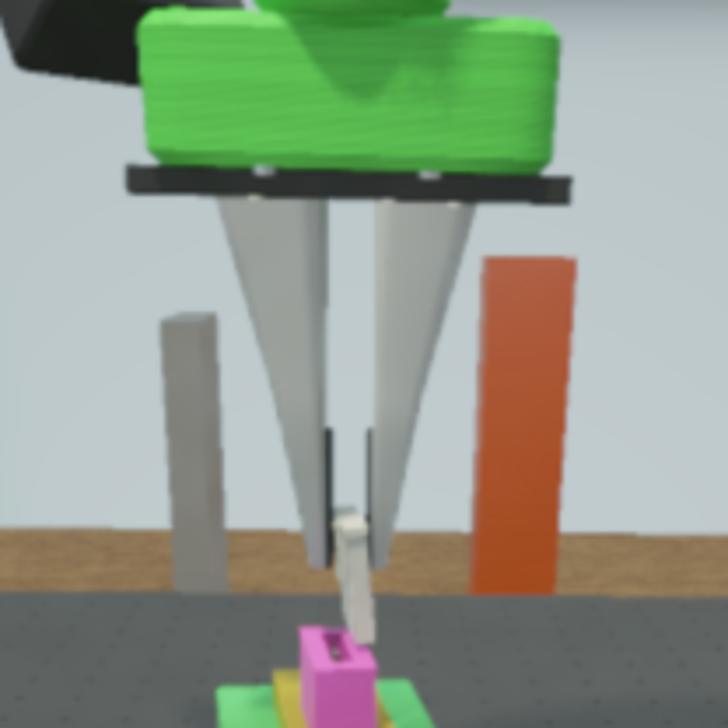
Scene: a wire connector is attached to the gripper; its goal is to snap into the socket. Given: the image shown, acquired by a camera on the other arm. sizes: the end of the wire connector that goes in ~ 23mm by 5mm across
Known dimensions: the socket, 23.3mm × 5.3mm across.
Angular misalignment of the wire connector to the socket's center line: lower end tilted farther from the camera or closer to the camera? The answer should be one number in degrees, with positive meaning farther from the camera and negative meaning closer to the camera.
1
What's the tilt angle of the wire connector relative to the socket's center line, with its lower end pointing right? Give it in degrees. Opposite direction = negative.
5
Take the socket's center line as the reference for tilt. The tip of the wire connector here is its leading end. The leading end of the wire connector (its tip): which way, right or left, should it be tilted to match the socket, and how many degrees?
Left, 5°
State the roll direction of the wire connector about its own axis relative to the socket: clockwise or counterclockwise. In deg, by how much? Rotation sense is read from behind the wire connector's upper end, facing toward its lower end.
clockwise, 1°
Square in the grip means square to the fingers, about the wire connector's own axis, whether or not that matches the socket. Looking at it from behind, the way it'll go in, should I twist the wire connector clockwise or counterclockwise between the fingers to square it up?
clockwise
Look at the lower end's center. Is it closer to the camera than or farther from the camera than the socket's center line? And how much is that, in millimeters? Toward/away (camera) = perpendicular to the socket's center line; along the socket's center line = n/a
Unclear from this view: probably between 4 mm farther and 16 mm farther. I'd look again from closer, or from another side.
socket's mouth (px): x=336, y=647
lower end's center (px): x=359, y=629
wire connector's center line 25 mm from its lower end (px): x=350, y=531
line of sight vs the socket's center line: 72°
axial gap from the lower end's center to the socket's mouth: 2 mm
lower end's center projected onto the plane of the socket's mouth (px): x=359, y=638
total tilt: 5°
